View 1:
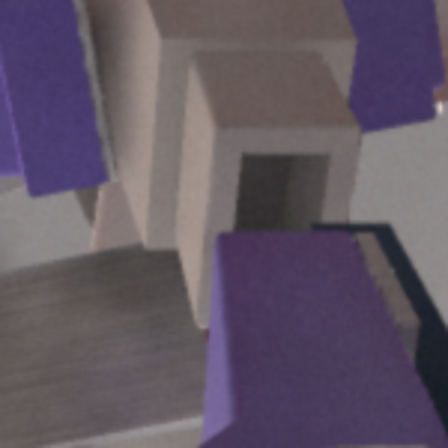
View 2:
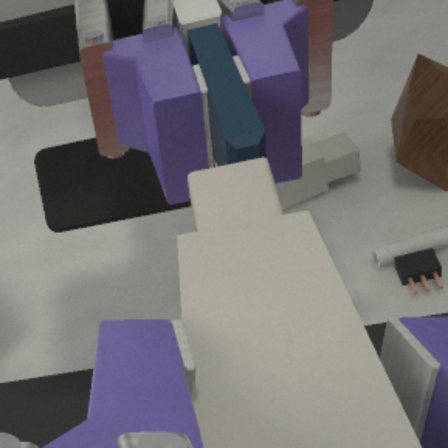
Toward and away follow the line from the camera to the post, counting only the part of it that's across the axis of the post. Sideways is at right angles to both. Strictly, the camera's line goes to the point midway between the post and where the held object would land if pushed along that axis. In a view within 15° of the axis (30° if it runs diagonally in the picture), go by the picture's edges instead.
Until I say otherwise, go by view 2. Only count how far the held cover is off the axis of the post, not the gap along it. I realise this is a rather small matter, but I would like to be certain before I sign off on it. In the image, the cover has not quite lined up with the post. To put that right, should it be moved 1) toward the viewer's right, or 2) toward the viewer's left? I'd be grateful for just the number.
1
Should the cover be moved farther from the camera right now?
No
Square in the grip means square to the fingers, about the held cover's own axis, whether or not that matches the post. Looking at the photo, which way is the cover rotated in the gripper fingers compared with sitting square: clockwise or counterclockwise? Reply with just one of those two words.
counterclockwise
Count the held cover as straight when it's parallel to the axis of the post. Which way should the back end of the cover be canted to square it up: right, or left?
It should be canted right.
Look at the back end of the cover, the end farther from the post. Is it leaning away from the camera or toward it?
Away
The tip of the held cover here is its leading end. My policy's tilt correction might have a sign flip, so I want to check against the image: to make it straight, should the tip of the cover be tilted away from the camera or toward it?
The tip should be tilted away from the camera.
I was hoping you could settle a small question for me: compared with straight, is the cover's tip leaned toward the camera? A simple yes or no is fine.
Yes
